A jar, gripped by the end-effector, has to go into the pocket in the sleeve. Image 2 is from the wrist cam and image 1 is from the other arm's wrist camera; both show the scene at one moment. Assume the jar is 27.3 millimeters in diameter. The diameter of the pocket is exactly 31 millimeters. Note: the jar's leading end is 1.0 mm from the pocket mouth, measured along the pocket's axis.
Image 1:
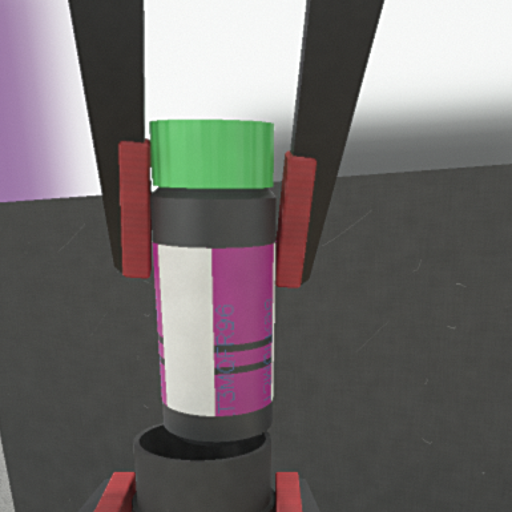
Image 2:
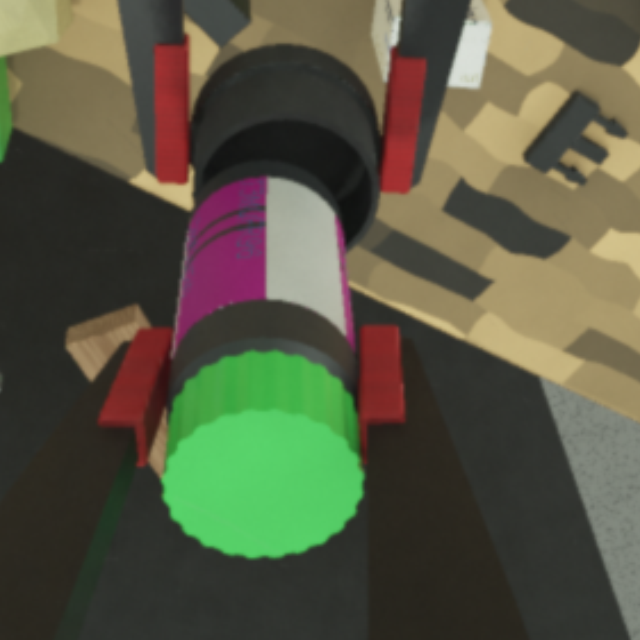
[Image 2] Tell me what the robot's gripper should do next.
Swing the jar's back end 4 deg away from the camera, pivoting on its leading end. Shift the jar 3.8 mm right and 5.1 mm towards the camera. Then push it straight in.
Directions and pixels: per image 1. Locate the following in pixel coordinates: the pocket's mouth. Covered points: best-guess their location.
(202, 438)
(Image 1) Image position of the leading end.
(218, 427)
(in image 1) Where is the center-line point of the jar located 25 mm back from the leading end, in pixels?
(216, 329)
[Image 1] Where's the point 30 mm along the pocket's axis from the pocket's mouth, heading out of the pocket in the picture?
(199, 313)
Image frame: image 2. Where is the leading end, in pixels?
(265, 223)
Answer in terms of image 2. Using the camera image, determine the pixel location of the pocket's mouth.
(286, 196)
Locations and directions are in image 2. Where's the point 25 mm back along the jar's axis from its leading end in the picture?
(265, 300)
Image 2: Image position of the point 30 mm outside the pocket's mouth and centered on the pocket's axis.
(288, 300)
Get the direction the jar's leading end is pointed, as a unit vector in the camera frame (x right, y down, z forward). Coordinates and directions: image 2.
[-0.07, -0.56, 0.83]
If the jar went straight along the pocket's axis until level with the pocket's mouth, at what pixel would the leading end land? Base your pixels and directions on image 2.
(265, 220)
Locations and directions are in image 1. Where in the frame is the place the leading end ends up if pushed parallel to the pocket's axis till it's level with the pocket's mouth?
(218, 431)
